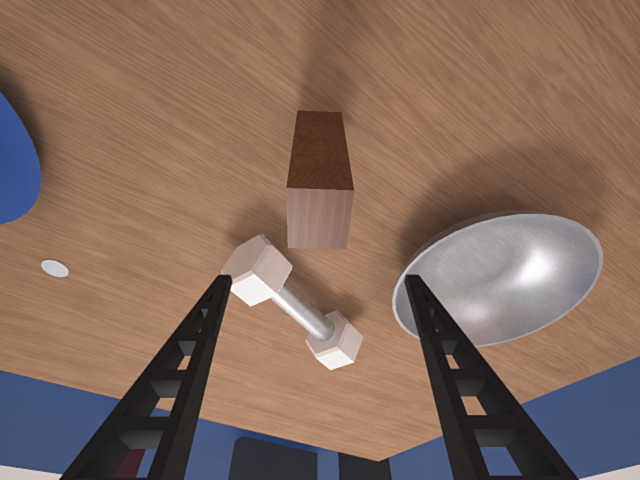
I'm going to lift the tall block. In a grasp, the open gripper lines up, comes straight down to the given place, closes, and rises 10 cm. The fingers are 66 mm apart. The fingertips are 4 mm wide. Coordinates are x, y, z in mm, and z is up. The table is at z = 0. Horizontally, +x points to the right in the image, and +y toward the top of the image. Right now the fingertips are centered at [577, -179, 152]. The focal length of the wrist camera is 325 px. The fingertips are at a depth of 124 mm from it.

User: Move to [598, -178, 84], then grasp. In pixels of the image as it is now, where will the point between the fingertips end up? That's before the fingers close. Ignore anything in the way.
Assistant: [358, 183]

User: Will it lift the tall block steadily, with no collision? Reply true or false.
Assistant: false

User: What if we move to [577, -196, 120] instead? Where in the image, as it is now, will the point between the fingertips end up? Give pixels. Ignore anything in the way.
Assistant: [318, 253]

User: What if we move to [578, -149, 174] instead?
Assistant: [321, 262]
